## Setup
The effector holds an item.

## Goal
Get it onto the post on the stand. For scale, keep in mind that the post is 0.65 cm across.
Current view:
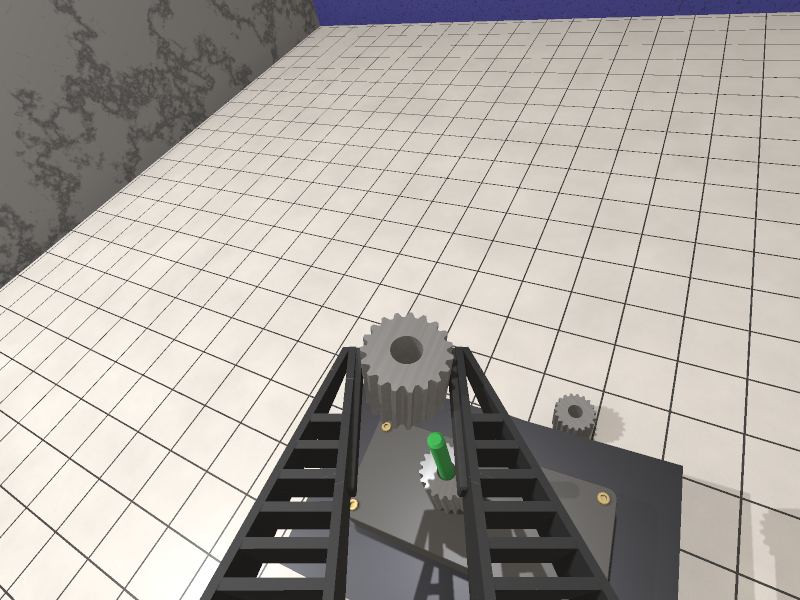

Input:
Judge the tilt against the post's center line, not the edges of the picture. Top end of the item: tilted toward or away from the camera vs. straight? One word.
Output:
toward
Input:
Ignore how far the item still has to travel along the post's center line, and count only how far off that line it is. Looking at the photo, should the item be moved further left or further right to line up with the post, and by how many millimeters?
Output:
Further right, 3.7 mm
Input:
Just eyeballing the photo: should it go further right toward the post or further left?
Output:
It should go further right.
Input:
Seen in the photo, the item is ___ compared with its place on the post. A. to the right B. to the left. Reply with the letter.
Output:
B
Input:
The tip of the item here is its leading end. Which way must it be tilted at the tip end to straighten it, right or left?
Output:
right
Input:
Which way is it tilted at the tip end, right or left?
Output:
left
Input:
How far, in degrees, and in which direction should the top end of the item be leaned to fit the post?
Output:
10° to the left
